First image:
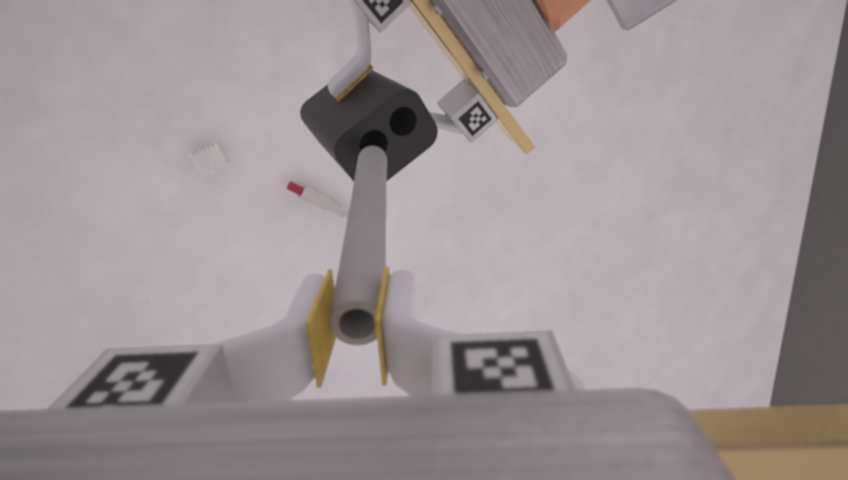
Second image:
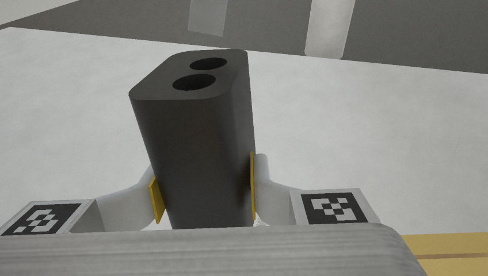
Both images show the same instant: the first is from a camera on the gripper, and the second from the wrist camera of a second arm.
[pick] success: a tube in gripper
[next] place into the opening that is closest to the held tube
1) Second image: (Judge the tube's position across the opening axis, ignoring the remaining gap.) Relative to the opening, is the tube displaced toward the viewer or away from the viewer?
Away from the viewer
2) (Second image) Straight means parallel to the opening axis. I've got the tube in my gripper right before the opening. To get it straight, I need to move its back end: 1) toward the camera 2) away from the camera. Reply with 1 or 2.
1
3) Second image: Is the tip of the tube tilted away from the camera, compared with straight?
No
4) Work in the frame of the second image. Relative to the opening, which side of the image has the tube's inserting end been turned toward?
Left
